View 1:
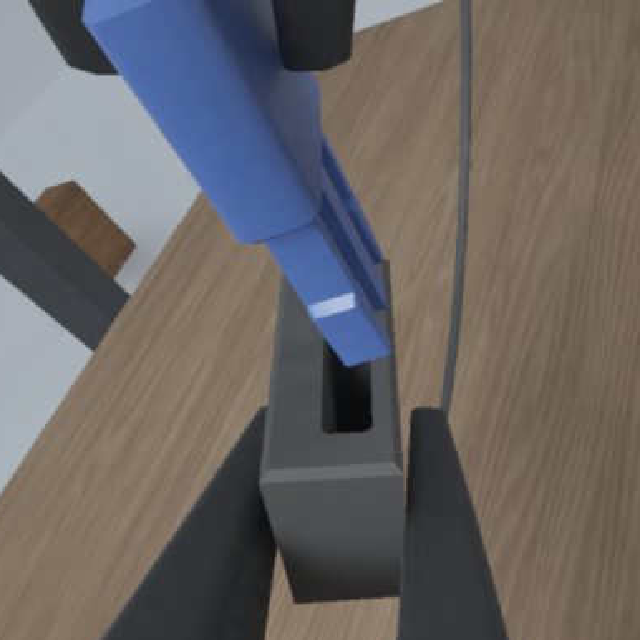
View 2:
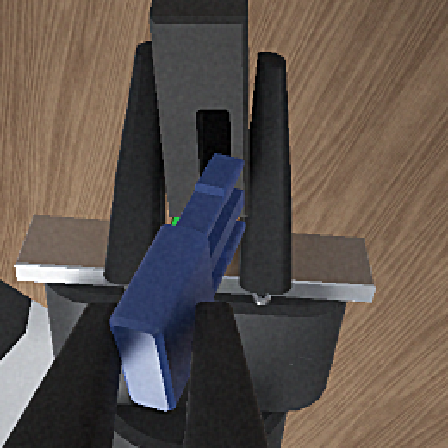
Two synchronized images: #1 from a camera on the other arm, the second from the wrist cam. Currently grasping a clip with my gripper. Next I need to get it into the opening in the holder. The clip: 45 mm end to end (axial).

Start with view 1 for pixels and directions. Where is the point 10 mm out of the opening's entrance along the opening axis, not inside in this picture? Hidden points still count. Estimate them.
(340, 322)
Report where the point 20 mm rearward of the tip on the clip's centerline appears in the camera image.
(295, 182)
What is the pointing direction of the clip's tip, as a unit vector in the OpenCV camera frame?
[0.29, 0.54, 0.79]
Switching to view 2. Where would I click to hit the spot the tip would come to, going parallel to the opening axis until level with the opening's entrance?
(230, 156)
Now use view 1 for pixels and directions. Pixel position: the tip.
(365, 306)
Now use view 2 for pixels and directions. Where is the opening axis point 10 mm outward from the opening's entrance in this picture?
(213, 182)
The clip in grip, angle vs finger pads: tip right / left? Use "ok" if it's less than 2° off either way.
Right
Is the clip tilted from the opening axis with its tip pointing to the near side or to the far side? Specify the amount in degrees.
7° to the near side
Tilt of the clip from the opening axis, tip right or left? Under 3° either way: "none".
Right
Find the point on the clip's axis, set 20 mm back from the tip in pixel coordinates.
(195, 263)
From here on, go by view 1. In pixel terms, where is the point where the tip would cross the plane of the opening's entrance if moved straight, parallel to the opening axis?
(370, 376)
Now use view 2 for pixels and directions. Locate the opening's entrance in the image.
(214, 155)
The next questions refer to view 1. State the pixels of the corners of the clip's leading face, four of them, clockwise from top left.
(342, 264), (382, 251), (391, 354), (345, 367)
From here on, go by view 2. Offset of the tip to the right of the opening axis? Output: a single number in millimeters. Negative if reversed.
+3.4
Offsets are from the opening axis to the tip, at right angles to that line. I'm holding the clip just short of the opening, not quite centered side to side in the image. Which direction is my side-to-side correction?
Leftward.
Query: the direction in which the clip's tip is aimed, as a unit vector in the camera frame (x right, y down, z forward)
[0.30, -0.75, 0.59]
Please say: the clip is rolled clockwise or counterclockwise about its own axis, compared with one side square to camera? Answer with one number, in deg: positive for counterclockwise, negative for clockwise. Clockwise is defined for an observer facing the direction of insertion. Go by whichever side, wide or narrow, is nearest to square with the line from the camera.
+21
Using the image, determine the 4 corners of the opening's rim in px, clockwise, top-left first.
(195, 109), (230, 109), (232, 196), (200, 197)
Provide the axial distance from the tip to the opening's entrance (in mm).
12.9
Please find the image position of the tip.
(230, 192)
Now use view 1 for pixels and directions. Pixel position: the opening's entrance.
(346, 376)
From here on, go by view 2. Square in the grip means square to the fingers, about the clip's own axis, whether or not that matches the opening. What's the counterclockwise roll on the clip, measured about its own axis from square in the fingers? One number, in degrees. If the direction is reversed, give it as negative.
+1
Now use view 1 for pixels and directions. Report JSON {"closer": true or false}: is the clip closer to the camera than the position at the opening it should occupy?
{"closer": true}
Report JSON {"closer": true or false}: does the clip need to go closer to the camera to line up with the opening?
{"closer": false}
